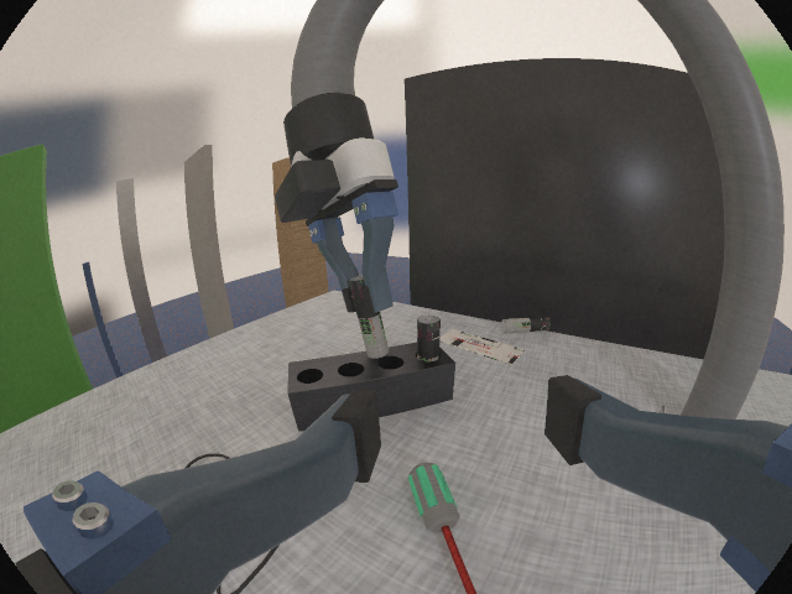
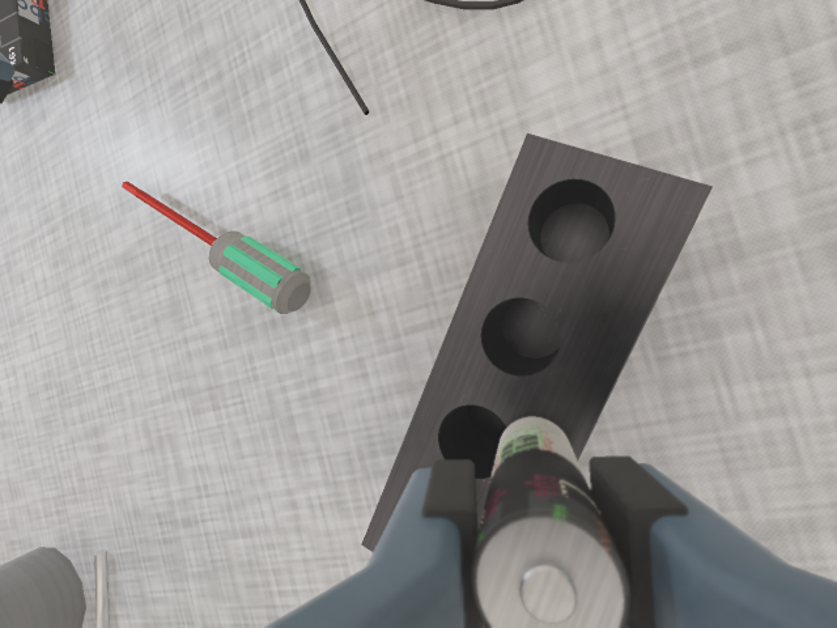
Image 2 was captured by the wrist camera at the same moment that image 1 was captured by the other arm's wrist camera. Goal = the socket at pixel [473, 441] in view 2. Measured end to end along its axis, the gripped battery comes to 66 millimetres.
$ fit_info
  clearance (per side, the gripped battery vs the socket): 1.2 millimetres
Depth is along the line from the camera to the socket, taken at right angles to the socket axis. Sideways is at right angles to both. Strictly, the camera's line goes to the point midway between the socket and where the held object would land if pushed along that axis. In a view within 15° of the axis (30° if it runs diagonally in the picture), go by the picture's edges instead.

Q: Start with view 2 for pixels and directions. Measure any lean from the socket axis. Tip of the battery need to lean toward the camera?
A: Yes
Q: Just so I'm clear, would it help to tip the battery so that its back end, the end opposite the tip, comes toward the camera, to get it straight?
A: No
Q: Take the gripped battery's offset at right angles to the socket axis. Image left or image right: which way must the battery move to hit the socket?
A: Image left
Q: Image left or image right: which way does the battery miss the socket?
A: Image right
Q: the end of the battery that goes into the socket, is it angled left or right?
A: left
